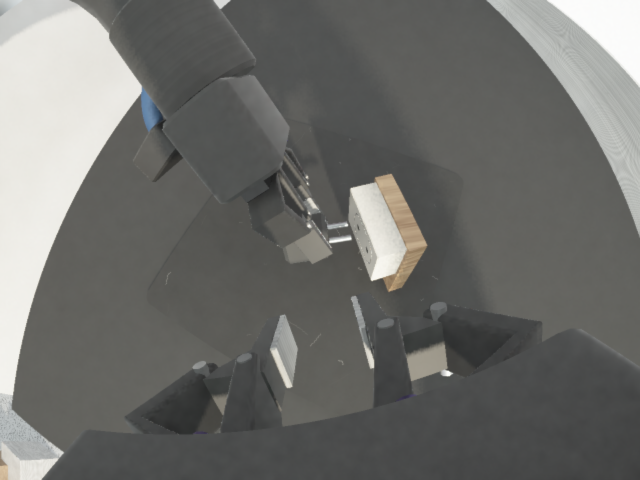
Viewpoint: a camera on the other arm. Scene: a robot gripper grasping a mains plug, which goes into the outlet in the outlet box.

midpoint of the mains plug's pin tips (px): [349, 230]
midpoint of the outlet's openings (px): [362, 238]
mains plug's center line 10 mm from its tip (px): [335, 232]
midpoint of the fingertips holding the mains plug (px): [320, 239]
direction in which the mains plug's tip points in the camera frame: [0.99, -0.16, -0.03]
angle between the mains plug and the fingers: 68 degrees
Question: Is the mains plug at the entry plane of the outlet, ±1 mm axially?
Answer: no
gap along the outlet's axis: 6.9 mm
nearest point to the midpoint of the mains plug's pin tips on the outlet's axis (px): [353, 241]
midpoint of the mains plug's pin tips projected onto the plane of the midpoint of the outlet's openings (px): [358, 228]
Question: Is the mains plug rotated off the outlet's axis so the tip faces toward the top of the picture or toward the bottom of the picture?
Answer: down
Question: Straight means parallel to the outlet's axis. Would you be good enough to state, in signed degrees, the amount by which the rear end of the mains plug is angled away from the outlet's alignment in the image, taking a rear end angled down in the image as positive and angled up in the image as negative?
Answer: -6°
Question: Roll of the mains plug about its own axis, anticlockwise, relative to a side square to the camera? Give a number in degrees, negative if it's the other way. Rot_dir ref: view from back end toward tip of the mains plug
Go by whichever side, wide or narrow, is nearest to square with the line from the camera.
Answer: -32
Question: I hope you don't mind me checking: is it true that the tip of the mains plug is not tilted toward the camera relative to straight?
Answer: No
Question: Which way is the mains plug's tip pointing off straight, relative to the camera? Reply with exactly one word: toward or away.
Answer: toward
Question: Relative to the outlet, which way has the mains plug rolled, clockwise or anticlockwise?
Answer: anticlockwise
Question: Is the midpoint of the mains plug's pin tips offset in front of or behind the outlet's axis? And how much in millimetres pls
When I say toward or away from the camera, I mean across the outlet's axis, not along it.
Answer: Can't tell exactly from this view: probably between 7.0 mm in front and 7.0 mm behind. A closer look or another angle would help.
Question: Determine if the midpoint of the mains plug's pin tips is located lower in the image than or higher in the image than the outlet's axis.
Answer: higher
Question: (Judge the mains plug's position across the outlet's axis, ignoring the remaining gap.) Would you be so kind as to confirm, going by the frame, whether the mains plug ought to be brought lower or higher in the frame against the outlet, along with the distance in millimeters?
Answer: Lower, 8.0 mm
